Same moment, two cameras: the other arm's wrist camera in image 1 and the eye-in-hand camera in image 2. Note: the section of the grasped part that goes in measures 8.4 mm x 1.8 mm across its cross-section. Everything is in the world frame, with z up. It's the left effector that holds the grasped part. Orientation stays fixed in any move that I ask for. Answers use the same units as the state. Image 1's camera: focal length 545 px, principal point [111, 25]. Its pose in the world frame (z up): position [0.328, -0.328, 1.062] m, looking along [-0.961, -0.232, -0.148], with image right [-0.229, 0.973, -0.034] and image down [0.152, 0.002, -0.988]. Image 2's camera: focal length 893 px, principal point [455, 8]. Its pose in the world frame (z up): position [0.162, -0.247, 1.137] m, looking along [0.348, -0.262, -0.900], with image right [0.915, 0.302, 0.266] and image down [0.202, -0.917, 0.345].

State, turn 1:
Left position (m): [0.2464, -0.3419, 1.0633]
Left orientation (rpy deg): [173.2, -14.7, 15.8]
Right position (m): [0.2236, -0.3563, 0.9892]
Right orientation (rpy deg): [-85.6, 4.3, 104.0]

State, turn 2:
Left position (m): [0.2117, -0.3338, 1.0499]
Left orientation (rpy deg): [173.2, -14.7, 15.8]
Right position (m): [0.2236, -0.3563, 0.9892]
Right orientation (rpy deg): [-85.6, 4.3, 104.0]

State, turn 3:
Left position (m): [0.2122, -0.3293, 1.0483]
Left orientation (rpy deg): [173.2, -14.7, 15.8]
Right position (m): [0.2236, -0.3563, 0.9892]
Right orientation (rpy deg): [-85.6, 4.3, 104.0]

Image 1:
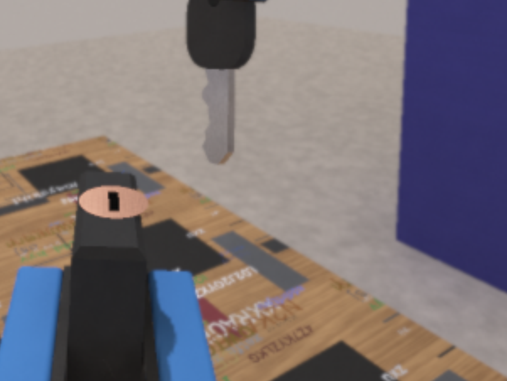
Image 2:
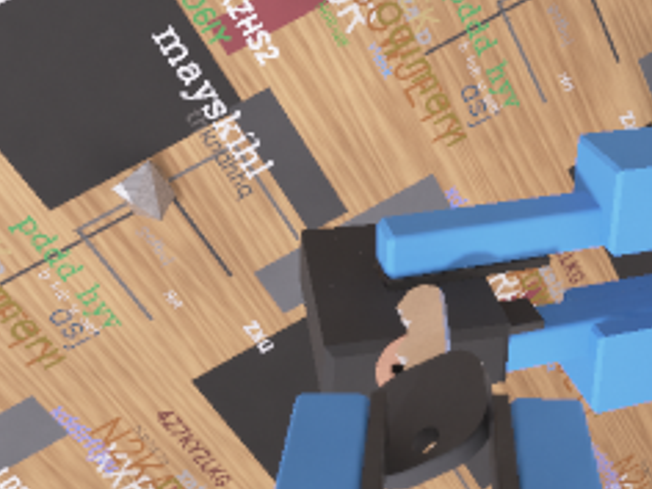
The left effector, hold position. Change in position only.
[0.0000, 0.0000, 0.0000]
